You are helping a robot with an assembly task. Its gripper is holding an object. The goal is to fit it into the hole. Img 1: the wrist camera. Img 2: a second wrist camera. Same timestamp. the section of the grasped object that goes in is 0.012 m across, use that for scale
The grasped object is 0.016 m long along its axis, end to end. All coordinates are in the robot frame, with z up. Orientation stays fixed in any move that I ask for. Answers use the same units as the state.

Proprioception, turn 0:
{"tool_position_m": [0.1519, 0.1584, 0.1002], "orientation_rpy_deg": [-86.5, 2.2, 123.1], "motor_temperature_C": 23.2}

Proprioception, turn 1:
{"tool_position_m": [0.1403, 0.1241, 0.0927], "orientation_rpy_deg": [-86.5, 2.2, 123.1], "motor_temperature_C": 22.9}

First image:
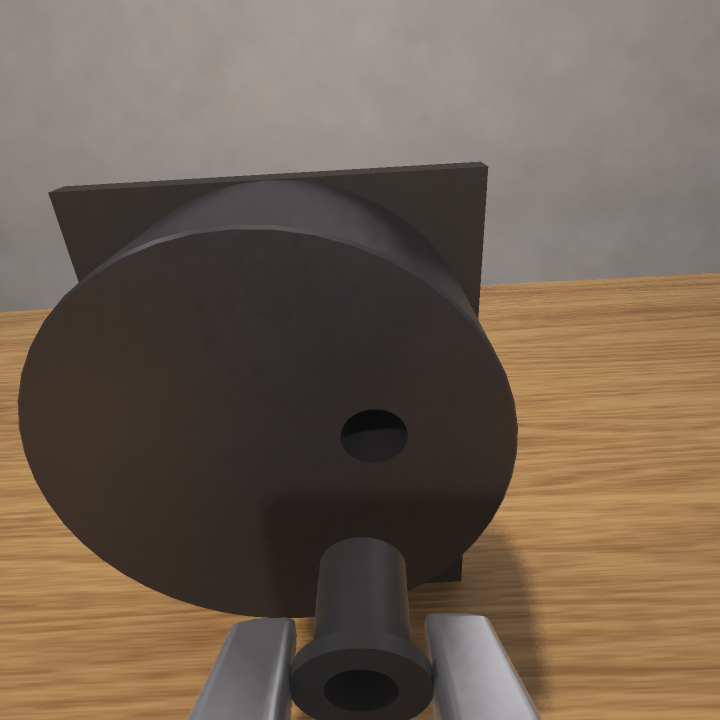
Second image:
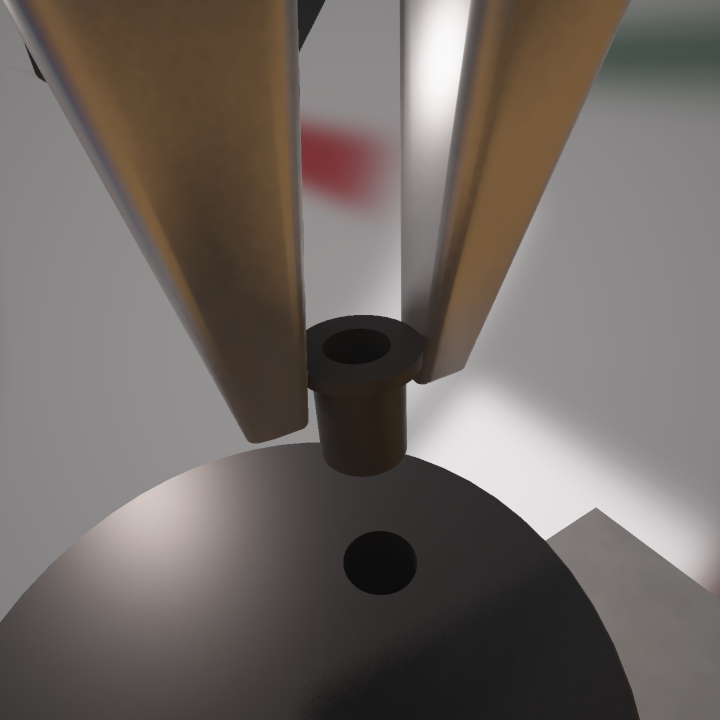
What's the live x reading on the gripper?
0.1403 m

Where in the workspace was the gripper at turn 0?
[0.1519, 0.1584, 0.1002]

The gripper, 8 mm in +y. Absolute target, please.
[0.1403, 0.1321, 0.0927]
